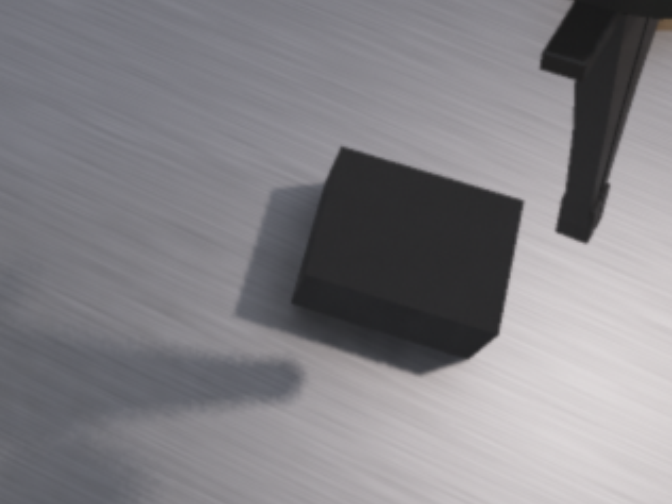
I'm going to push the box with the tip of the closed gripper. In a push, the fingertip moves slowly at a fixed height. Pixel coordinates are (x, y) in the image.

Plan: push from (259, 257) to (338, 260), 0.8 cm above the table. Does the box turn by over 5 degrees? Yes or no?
No

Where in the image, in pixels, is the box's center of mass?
(405, 253)
